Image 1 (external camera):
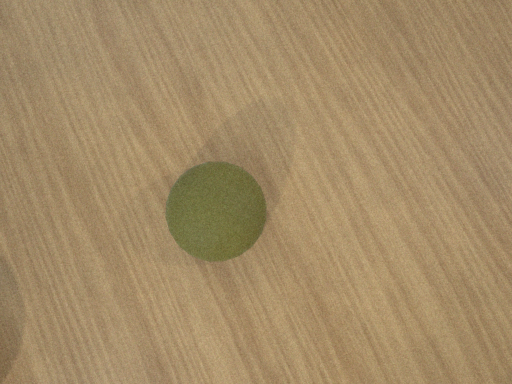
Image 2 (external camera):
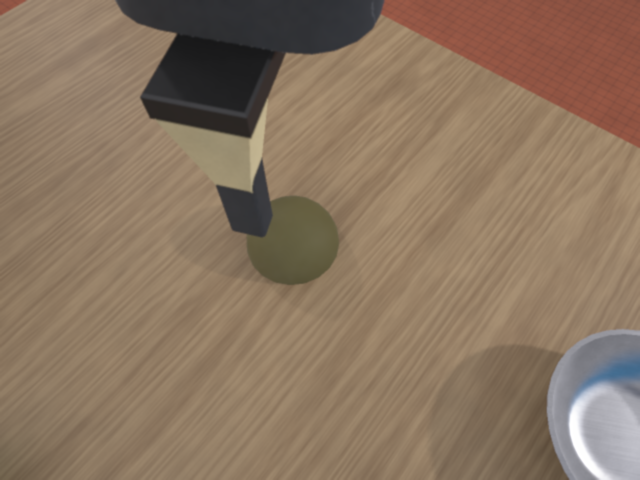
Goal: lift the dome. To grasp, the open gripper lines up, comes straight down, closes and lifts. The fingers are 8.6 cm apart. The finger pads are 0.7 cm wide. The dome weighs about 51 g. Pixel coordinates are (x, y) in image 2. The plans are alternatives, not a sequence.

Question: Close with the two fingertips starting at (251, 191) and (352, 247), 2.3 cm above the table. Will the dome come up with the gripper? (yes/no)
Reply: no

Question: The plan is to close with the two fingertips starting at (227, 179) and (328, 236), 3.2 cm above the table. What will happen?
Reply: It slips out as the fingers close.
